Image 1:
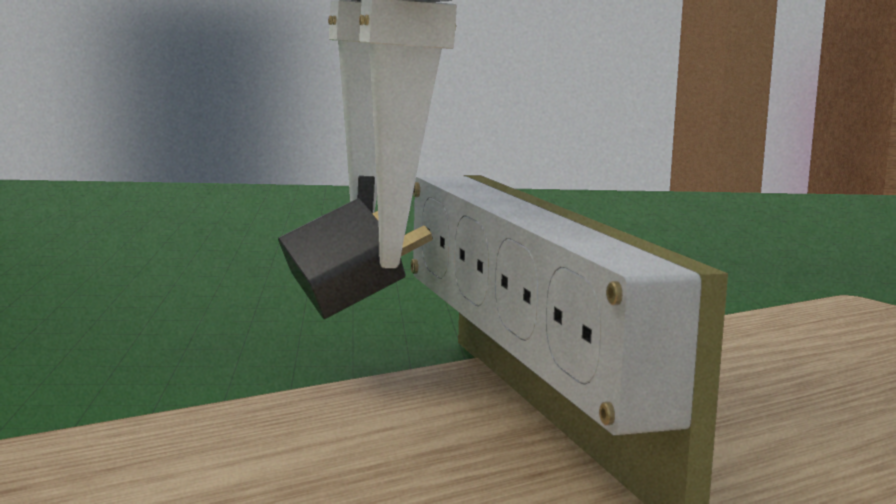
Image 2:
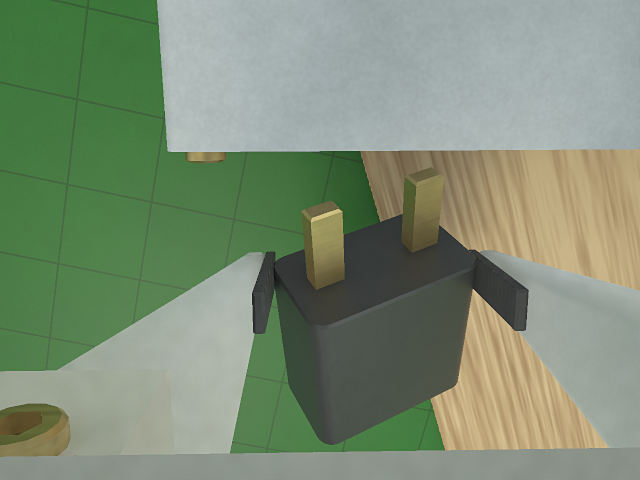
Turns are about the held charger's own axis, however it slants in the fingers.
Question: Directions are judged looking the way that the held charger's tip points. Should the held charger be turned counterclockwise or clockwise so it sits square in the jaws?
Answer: counterclockwise
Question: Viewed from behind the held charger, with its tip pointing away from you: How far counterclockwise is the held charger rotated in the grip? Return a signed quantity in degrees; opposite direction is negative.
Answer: -26
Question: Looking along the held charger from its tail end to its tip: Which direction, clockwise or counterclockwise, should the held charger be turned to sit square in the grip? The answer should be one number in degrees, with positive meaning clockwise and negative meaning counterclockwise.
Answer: -26
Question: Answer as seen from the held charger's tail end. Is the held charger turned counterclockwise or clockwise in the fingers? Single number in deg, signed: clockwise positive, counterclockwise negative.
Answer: 26
